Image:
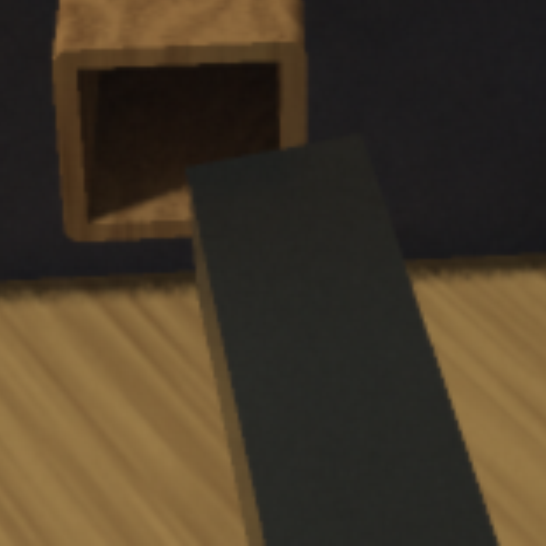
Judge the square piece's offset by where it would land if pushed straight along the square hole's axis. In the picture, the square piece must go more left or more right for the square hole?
More left

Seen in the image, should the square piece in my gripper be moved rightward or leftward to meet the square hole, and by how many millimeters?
Leftward, 5.5 mm

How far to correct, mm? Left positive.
5.5 mm

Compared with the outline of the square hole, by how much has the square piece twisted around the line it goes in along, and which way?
Anticlockwise, 2.6°.

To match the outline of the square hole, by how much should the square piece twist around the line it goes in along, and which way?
Clockwise, 2.6°.

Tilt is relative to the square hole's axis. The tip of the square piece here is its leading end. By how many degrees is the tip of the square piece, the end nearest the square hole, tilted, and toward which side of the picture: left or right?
9.0° to the left

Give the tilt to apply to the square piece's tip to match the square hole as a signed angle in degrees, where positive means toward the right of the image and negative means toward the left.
+9.0°

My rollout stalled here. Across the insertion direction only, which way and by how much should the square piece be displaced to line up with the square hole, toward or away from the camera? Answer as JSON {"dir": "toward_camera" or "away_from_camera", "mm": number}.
{"dir": "toward_camera", "mm": 3.8}
